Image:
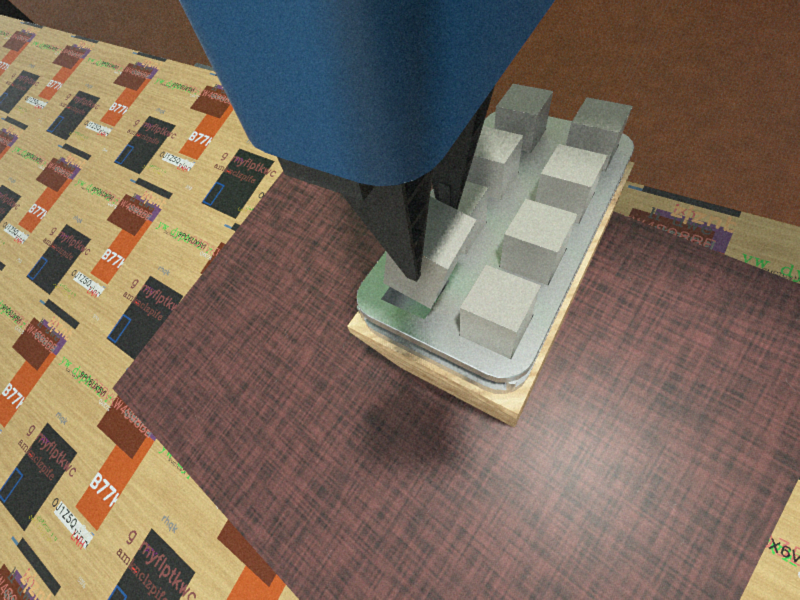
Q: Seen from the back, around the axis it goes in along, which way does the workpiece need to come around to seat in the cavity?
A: Clockwise
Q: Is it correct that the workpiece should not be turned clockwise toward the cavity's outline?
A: No
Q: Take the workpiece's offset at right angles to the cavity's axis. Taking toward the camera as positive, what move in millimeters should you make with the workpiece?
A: -3.9 mm
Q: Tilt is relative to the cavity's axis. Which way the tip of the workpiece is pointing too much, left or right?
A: It points too much to the left.
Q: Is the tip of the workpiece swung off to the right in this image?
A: No.
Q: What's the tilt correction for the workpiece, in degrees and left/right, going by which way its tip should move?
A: 11° right
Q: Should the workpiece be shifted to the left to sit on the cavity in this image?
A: Yes
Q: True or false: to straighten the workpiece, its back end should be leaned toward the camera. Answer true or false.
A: false
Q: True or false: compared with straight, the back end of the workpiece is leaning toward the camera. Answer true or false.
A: true
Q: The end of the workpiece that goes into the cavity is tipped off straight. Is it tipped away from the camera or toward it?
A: away
